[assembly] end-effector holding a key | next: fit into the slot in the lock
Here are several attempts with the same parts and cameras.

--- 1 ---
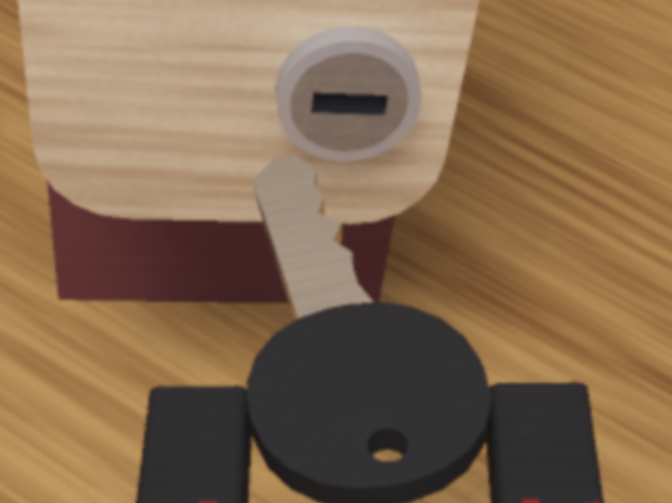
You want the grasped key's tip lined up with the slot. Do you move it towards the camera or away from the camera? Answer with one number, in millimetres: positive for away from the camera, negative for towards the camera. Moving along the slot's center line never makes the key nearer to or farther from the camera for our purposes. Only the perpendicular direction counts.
1.6
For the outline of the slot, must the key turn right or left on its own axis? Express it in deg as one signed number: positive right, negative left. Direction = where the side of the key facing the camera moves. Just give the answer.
7
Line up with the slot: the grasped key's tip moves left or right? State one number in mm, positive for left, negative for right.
-8.6
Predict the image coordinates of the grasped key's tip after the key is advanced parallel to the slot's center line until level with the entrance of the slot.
(278, 101)
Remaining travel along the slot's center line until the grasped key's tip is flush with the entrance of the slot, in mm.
12.0 mm

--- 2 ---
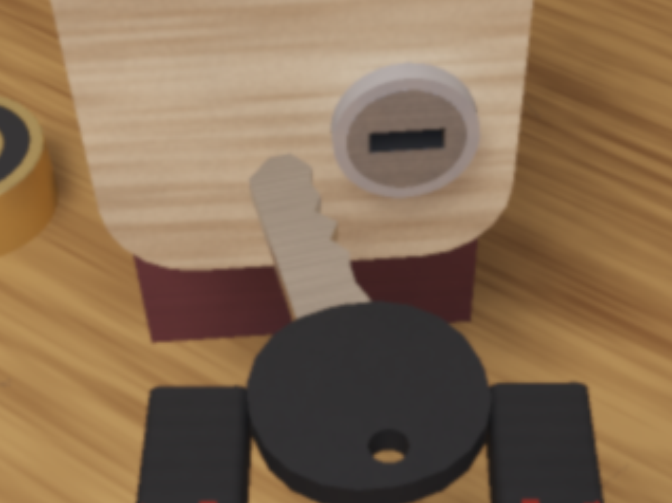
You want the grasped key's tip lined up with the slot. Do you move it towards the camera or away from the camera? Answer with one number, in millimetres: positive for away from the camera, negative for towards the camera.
3.5
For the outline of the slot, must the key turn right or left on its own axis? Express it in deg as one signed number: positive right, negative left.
0
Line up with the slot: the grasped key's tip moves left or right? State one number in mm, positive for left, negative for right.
-15.2
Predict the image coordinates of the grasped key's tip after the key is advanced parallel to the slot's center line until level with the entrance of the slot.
(278, 132)
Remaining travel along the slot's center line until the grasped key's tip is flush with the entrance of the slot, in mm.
5.7 mm

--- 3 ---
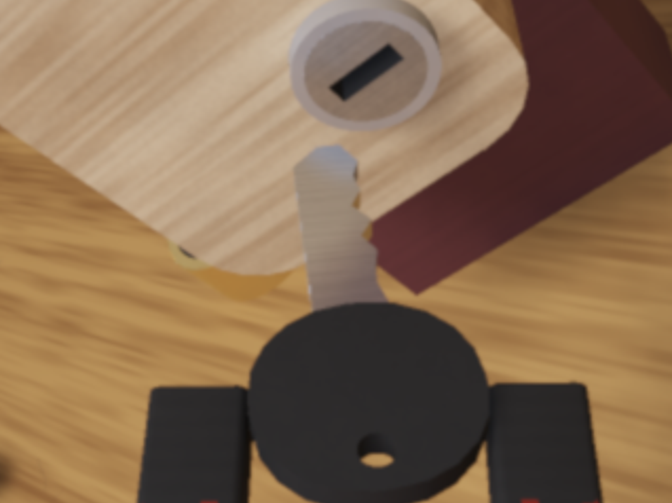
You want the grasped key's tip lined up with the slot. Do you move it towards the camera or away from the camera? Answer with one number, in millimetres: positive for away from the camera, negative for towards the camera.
-3.5
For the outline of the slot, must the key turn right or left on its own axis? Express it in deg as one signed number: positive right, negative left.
-39
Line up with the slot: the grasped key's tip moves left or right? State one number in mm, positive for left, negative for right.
-5.4
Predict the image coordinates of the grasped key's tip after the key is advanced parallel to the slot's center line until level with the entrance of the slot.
(323, 101)
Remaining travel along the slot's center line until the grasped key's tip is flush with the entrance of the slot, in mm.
9.1 mm

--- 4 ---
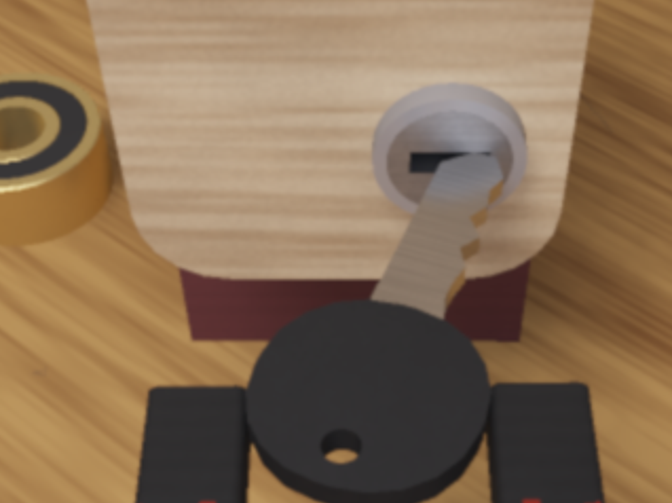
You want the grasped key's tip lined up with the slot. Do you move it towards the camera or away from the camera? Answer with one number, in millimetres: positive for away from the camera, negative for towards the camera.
0.1
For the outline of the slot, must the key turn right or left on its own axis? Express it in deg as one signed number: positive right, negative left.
0
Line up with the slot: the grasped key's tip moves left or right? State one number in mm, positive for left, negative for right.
4.0
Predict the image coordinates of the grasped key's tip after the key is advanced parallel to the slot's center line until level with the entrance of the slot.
(484, 159)
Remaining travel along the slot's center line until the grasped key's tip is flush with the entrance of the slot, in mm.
0.6 mm

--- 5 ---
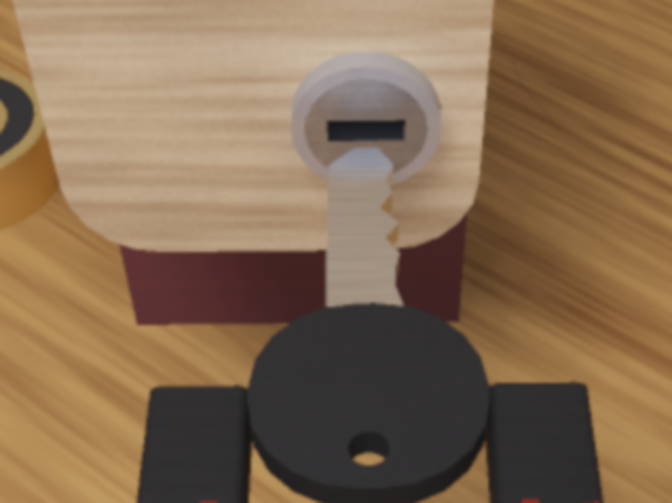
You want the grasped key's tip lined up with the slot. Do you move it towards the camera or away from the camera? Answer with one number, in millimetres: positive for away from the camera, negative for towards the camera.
0.0
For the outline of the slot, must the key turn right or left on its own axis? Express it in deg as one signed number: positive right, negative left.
0
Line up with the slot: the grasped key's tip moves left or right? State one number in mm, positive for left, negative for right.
0.0
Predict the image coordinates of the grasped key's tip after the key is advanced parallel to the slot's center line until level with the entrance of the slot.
(366, 130)
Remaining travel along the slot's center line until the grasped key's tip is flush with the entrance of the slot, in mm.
4.7 mm

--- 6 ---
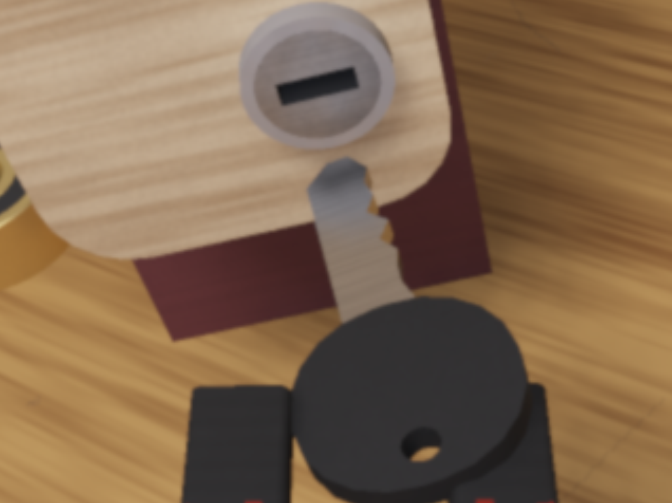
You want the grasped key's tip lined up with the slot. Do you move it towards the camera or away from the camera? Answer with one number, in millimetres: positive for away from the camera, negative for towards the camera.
-8.0
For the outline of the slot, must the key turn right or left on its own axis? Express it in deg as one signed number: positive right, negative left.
3
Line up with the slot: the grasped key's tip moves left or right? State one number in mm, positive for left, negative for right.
1.6
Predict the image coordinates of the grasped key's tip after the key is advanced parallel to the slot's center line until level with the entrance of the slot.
(336, 140)
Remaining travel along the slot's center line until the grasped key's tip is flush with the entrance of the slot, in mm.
5.1 mm

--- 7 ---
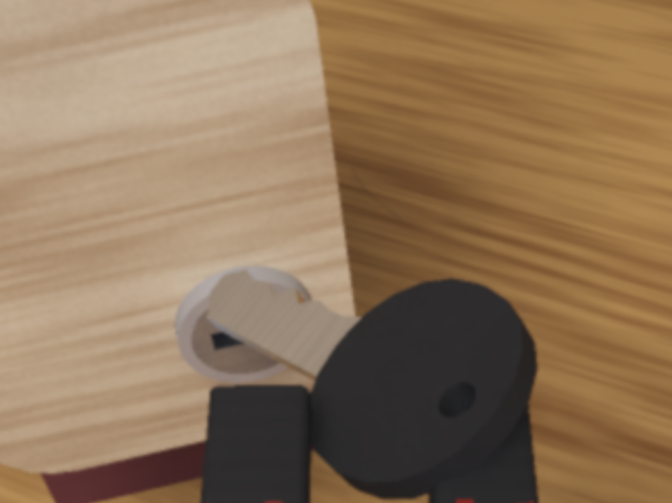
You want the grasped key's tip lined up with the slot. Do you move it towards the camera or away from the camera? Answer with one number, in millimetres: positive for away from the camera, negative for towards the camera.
9.6
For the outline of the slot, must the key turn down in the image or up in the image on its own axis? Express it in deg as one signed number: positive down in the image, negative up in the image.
-24
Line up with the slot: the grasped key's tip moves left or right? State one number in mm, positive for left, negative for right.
-1.8
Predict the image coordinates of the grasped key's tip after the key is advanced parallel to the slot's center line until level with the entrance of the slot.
(221, 283)
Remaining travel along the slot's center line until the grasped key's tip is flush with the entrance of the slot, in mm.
1.0 mm

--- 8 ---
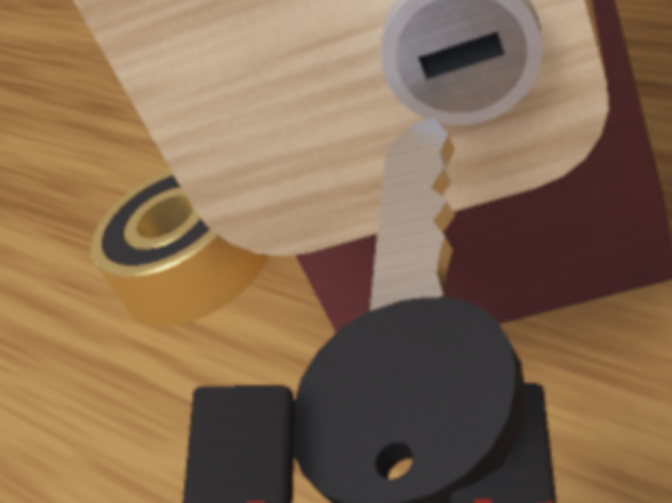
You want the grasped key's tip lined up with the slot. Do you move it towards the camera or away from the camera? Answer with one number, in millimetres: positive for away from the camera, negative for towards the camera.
-6.5
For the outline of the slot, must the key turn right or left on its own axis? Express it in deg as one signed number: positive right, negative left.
2
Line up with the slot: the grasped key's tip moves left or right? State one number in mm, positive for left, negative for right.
-4.0
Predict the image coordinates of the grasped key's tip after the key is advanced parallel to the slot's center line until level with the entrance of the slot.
(427, 107)
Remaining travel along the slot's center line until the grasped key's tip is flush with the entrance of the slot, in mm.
4.1 mm
